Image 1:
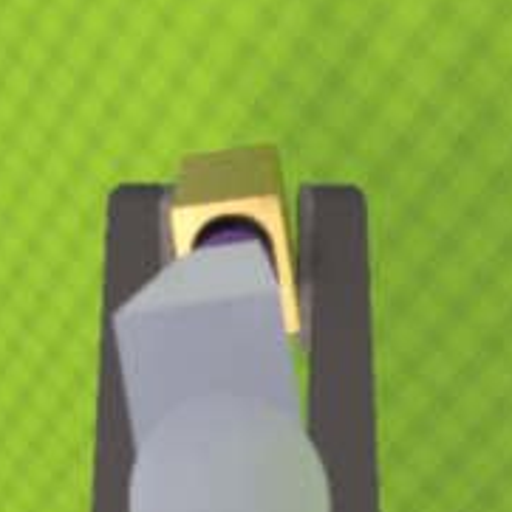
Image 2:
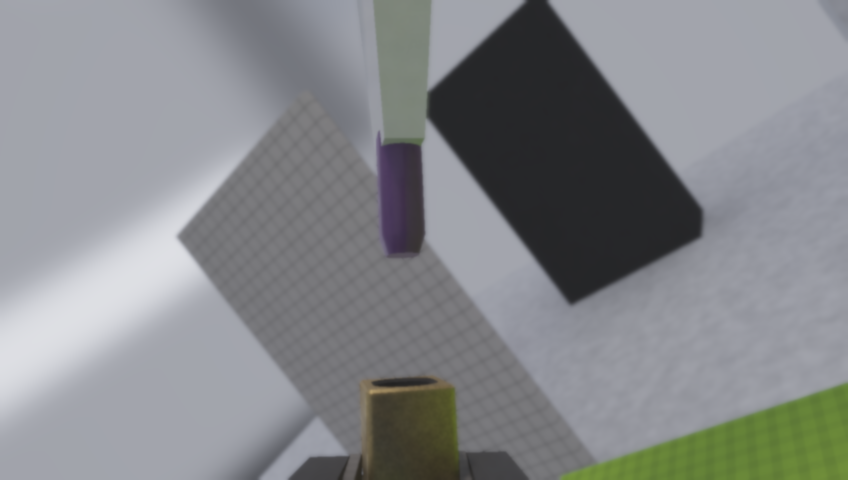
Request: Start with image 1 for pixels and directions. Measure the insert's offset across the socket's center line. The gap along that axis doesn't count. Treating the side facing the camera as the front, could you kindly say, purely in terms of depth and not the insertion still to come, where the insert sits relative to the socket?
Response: In front of it
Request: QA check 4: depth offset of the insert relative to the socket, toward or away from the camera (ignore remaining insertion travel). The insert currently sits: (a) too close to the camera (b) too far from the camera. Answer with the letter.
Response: a
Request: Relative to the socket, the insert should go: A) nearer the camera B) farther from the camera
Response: B
